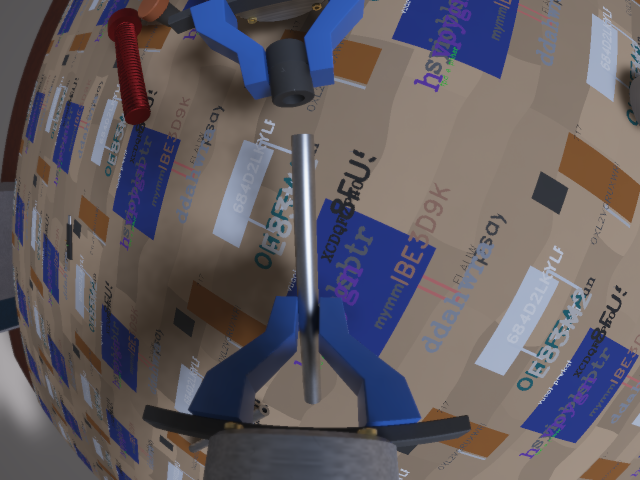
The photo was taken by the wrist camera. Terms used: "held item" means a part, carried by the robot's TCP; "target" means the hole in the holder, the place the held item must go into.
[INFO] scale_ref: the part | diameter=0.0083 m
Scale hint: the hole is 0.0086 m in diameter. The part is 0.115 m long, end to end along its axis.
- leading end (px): [302, 135]
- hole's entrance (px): [293, 99]
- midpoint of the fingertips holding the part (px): [308, 308]
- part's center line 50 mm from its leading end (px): [306, 269]
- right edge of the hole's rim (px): [304, 97]
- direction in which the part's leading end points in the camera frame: [-0.02, -0.98, -0.21]
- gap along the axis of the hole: 16 mm
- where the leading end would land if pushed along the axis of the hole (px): [295, 96]
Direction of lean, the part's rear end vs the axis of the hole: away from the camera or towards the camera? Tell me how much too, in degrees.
away, 9°
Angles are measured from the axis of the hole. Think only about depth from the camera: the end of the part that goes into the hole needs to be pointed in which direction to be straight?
Away from the camera
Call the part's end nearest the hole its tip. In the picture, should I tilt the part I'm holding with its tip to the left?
Yes
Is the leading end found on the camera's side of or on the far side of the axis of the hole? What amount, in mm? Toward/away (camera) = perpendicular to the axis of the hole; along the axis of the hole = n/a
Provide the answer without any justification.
camera's side, 2 mm
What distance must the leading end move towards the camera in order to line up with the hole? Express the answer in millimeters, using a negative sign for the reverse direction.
-2
